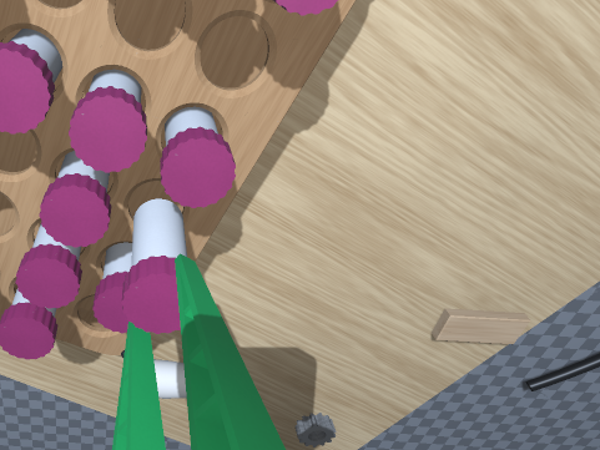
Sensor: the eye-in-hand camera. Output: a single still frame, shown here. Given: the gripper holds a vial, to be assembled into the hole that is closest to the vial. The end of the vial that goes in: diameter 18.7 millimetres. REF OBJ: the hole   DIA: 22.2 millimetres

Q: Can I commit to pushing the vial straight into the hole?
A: Yes. It's lined up and straight, so slide it straight in.

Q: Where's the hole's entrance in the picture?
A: [156, 209]

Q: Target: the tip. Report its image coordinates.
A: [158, 220]

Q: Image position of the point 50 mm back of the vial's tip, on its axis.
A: [160, 302]

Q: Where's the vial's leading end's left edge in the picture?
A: [136, 220]

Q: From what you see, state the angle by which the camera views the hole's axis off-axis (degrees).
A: 28.2°

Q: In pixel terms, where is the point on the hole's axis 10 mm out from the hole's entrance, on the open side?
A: [156, 222]

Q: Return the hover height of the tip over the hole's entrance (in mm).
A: 7.3 mm

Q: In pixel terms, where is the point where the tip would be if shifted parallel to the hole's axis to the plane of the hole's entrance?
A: [158, 210]

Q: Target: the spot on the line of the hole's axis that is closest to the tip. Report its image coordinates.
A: [156, 218]
